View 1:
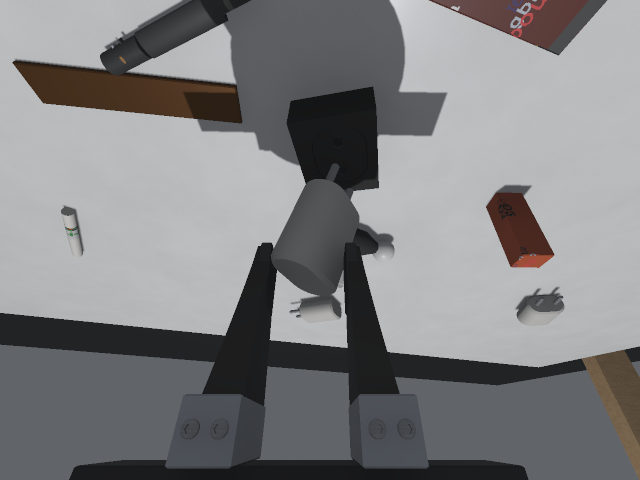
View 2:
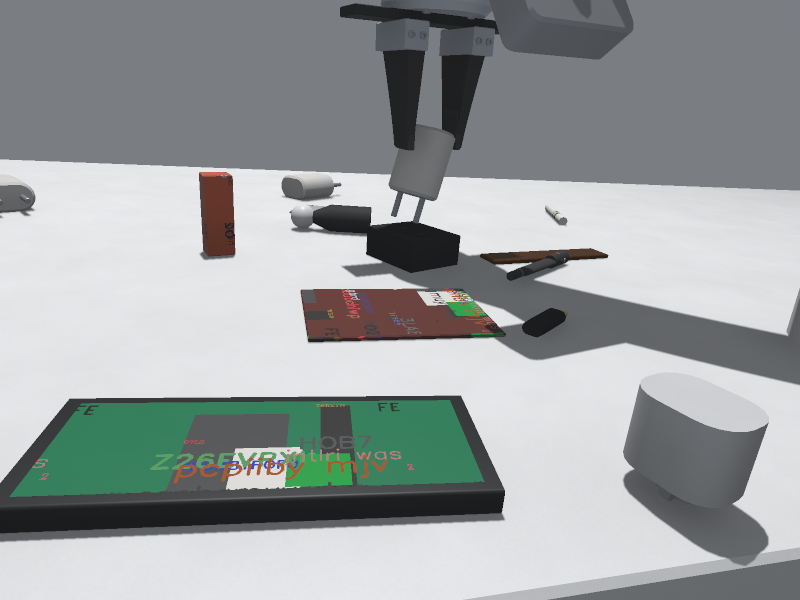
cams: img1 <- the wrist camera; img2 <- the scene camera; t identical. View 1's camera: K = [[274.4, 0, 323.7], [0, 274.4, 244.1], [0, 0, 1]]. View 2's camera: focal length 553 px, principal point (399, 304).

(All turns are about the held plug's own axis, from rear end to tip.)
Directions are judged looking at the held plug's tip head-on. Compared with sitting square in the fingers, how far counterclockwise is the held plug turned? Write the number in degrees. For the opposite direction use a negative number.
-31
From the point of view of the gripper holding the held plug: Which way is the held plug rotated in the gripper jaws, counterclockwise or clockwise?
Counterclockwise
